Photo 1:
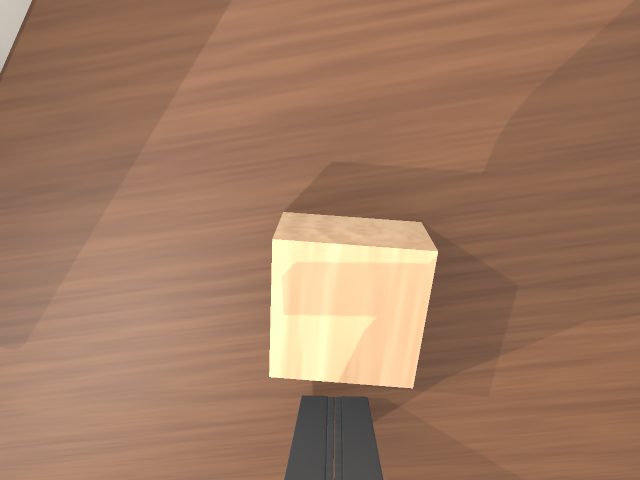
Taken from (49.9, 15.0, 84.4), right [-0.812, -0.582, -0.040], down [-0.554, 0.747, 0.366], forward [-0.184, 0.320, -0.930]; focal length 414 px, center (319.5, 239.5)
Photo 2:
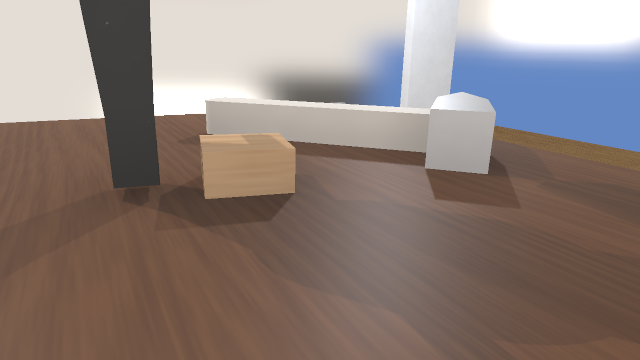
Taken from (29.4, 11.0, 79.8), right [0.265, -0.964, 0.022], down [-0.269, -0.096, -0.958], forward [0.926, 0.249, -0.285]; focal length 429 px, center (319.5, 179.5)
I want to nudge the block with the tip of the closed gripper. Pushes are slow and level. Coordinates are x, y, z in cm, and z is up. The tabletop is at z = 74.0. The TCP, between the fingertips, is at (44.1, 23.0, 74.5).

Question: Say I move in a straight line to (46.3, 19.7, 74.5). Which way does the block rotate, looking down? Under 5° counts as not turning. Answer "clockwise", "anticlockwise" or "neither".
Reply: neither

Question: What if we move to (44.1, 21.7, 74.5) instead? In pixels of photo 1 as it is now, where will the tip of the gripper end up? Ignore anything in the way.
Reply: (360, 391)

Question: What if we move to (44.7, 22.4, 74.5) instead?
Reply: (331, 398)
